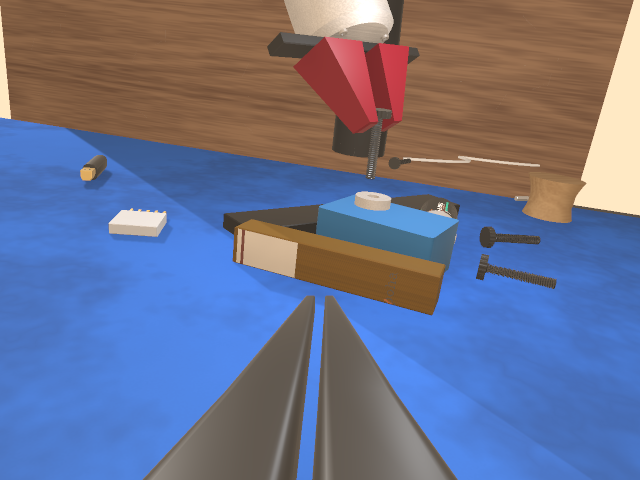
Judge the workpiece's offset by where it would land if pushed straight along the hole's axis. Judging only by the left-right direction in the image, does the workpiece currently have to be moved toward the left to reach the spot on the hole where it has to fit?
No

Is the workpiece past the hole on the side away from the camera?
Yes

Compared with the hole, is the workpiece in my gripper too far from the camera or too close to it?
It's too far from the camera.

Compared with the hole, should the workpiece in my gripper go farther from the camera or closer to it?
It should go closer to the camera.
